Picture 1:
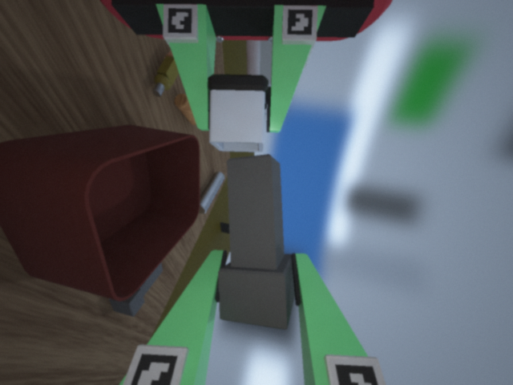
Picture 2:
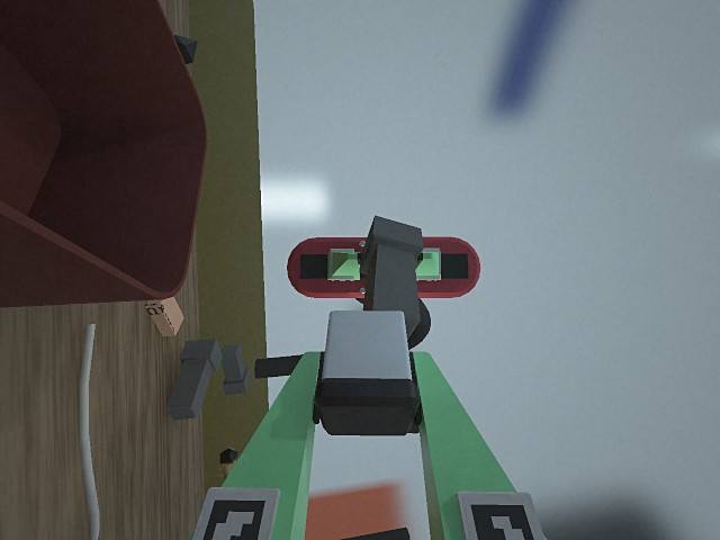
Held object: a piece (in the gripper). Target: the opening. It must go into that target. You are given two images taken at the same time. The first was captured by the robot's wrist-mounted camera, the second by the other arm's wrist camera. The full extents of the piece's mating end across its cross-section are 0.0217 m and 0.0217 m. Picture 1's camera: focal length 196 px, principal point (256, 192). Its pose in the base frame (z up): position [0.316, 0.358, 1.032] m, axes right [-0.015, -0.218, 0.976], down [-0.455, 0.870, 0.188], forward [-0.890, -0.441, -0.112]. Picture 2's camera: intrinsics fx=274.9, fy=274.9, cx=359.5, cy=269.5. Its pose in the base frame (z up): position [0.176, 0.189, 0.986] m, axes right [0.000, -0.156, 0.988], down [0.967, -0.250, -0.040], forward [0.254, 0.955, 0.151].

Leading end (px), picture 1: (255, 159)
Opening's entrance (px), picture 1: (238, 147)
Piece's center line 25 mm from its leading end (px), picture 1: (257, 208)
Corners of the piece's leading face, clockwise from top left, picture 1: (230, 158), (269, 153), (277, 161), (244, 164)
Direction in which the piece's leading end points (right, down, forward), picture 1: [-0.04, -1.00, 0.04]
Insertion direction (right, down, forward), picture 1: [0.03, -1.00, -0.04]
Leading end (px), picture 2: (388, 330)
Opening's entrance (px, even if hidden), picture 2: (366, 332)
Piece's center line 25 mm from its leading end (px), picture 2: (389, 292)
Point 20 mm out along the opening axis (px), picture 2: (366, 294)
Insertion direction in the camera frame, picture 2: [-0.02, 0.69, -0.72]
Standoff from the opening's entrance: 8.4 mm
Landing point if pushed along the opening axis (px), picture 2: (389, 347)
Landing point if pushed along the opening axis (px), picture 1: (255, 143)

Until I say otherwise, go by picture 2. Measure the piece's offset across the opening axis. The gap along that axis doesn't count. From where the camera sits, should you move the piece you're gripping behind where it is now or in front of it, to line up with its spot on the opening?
In front

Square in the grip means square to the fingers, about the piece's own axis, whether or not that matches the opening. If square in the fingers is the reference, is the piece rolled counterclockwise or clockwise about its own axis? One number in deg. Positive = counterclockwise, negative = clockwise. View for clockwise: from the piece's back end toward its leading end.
+16

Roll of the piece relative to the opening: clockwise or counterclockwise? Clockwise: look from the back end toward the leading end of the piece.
Counterclockwise

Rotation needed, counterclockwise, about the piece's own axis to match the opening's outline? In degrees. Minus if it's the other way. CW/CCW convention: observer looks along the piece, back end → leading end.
-16

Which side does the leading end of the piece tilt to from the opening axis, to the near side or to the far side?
Near side

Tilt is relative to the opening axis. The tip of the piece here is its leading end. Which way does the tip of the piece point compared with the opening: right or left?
Left

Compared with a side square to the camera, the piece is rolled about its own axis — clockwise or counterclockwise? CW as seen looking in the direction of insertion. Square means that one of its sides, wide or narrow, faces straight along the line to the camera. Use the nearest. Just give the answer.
Counterclockwise

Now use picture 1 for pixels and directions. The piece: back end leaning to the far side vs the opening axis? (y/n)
No

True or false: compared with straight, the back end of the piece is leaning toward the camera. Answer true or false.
true

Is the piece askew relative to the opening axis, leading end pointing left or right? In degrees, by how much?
4° left

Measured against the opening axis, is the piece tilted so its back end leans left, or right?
Right
